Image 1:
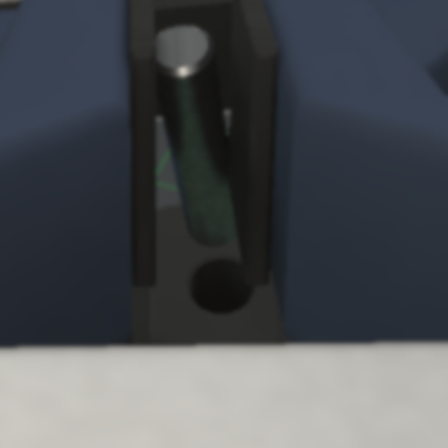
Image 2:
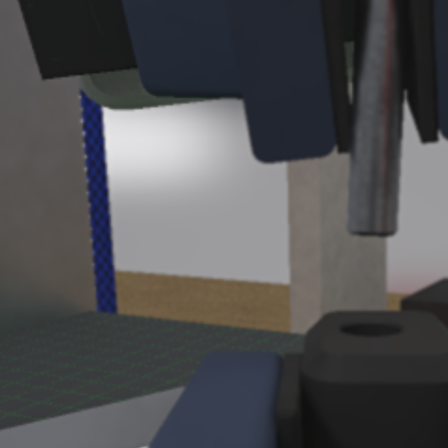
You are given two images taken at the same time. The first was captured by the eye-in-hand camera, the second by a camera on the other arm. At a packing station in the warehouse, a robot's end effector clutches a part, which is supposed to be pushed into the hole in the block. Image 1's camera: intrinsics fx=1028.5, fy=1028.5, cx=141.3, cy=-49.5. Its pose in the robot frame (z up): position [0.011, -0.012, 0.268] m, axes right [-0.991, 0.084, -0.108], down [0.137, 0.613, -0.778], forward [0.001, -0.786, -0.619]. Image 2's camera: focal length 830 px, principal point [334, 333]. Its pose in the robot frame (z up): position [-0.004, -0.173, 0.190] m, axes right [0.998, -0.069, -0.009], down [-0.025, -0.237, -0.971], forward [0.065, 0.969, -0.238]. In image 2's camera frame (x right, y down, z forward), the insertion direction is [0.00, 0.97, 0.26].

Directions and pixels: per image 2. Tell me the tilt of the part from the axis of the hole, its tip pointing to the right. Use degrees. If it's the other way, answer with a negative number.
-2
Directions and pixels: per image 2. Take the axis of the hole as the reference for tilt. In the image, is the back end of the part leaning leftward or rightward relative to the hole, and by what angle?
Rightward, 2°
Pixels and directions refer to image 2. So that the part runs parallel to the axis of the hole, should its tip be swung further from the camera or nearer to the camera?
Further
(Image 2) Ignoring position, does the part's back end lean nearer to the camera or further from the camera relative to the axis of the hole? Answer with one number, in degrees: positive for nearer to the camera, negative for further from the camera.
-5
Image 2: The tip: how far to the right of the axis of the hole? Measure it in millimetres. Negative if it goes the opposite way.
-0.1
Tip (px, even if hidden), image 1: [214, 225]
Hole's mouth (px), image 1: [221, 284]
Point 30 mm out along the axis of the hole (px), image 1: [198, 95]
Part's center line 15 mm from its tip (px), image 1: [197, 138]
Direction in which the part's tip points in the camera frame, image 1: [0.15, 0.73, 0.67]
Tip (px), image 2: [371, 235]
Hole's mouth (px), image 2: [371, 328]
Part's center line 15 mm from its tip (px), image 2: [377, 98]
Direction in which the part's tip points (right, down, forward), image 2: [-0.04, 0.98, 0.17]
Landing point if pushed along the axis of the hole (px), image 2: [370, 327]
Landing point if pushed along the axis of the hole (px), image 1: [221, 285]
